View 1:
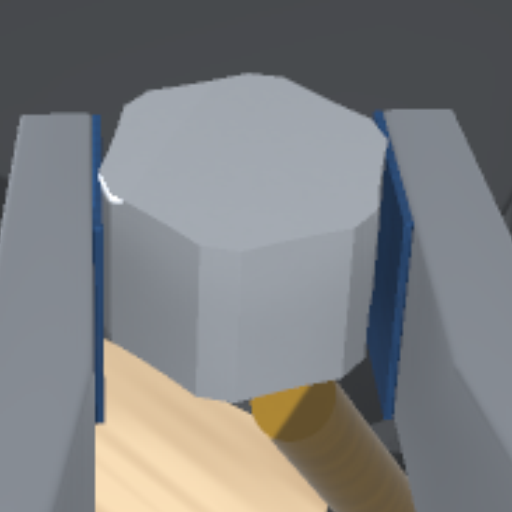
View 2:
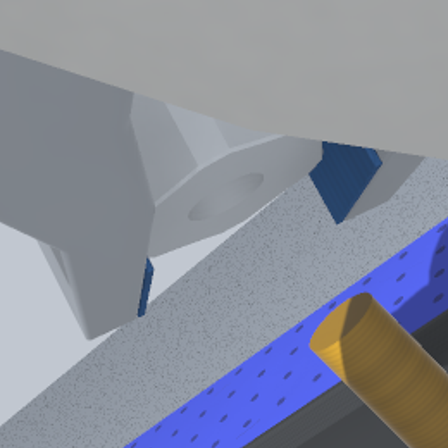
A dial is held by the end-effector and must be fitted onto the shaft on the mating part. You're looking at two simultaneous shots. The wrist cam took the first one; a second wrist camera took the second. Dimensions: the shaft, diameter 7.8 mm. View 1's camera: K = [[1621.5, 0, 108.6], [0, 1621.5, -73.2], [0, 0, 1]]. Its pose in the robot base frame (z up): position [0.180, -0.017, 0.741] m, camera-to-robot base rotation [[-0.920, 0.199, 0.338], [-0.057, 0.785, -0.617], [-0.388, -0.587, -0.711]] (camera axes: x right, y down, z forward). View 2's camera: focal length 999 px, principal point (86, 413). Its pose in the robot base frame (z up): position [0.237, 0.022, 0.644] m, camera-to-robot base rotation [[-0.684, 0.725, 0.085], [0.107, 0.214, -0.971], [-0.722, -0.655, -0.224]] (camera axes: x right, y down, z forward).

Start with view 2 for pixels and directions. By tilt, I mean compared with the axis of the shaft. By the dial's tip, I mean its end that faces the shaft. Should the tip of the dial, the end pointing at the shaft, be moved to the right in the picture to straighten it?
Yes
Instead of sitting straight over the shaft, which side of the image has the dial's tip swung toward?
Left
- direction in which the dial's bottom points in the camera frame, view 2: [0.43, 0.89, -0.16]
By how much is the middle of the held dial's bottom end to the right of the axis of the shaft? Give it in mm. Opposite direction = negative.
0.5
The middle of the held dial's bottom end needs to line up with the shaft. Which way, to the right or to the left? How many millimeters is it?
0.5 mm left
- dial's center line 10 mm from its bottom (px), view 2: (179, 110)
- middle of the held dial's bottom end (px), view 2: (226, 197)
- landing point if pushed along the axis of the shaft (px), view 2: (340, 314)
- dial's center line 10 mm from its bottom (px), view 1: (243, 204)
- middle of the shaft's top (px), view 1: (293, 397)
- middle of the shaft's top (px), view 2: (340, 321)
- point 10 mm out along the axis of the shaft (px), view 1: (256, 352)
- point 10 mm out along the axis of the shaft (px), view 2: (271, 251)
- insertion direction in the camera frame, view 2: [0.72, 0.65, 0.22]
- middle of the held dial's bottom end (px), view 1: (238, 303)
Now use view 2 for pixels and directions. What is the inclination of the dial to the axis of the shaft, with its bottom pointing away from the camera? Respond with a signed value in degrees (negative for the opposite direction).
-27
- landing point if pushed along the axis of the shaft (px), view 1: (301, 382)
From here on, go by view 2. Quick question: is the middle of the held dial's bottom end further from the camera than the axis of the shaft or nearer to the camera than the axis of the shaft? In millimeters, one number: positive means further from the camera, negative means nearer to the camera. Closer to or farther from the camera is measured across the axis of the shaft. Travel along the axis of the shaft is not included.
1.4
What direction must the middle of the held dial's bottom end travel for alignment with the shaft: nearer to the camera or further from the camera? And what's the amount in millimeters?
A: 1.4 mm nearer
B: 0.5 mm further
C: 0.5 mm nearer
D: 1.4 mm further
A
